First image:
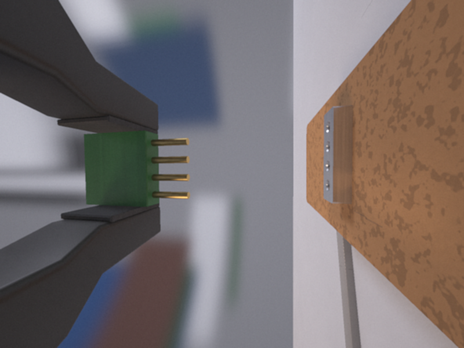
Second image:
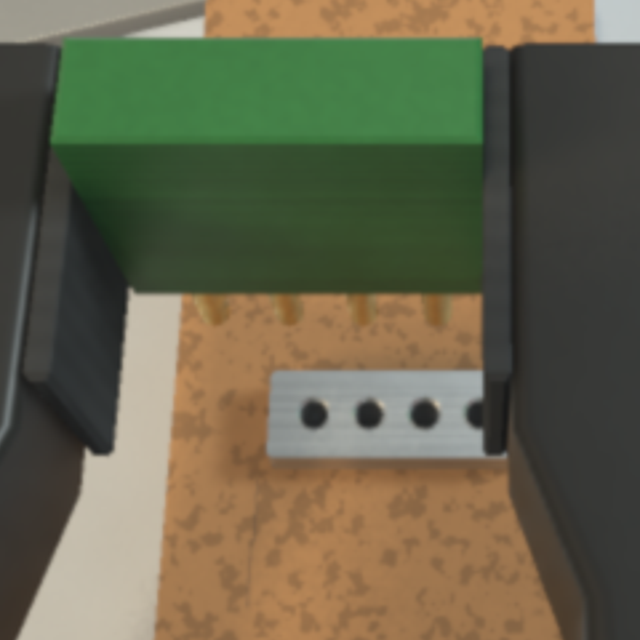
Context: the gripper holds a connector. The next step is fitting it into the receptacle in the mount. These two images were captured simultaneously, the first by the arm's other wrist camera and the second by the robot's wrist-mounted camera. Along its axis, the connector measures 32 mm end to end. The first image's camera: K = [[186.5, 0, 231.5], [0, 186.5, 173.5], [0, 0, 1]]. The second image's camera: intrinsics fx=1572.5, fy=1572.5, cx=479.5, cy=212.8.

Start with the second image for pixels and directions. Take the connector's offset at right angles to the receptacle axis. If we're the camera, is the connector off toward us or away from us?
toward us
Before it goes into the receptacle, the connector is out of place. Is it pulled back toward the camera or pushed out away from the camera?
Pulled back
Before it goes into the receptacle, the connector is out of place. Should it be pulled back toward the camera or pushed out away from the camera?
Pushed out
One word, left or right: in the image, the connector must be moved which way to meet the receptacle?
right
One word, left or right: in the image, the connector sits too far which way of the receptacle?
left
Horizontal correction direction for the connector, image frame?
right
